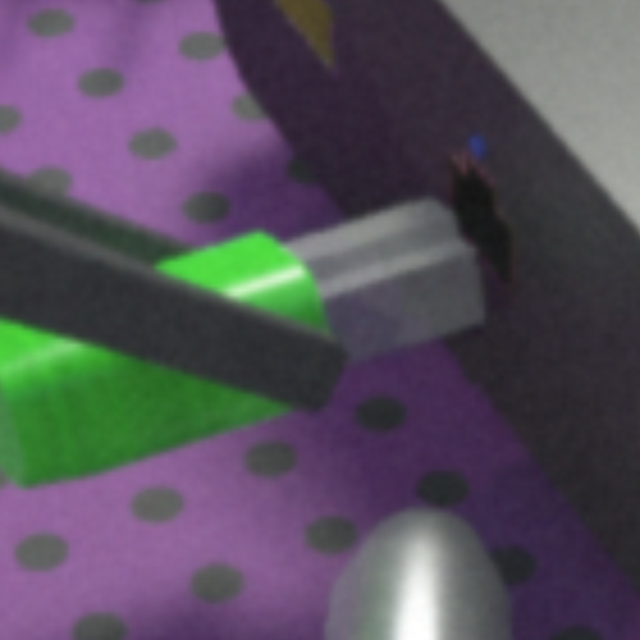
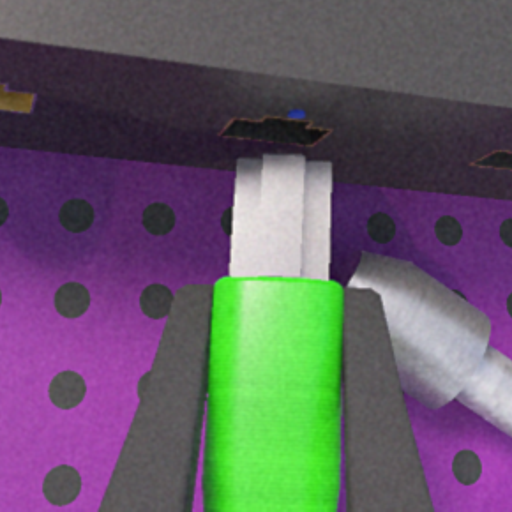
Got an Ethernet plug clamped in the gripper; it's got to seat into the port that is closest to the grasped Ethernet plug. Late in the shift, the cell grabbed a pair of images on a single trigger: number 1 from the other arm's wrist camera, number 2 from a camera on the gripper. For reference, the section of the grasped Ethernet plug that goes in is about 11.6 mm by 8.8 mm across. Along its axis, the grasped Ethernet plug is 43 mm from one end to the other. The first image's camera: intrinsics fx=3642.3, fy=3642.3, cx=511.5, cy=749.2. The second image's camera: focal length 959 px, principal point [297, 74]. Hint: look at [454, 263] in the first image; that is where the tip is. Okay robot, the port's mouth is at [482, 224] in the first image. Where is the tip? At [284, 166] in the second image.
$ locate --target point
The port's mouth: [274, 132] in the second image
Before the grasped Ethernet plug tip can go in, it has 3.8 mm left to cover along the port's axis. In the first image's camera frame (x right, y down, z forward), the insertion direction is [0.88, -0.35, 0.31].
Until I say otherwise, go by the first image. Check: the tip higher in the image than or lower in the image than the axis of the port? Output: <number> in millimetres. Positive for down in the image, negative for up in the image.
2.4

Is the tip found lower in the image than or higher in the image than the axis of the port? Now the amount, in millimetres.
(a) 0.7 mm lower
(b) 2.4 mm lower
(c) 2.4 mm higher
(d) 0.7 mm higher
b

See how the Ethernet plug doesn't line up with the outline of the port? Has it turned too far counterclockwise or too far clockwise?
counterclockwise

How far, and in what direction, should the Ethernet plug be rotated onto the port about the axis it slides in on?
19 degrees clockwise

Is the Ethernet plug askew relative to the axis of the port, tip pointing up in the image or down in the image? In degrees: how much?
1° down
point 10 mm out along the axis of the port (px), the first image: [380, 260]
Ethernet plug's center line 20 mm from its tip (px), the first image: [244, 332]
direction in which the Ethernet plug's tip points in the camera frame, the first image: [0.89, -0.33, 0.31]
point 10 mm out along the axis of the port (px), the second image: [272, 210]
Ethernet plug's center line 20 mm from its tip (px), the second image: [277, 328]
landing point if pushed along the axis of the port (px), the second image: [285, 137]
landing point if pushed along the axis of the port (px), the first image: [493, 250]

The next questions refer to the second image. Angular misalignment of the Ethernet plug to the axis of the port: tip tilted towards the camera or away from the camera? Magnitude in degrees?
1° away

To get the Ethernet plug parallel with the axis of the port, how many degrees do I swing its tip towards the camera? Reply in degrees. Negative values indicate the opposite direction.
1

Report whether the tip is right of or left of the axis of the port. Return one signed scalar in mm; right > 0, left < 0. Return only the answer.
1.4

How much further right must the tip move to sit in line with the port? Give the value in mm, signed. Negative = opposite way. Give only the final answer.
-1.4
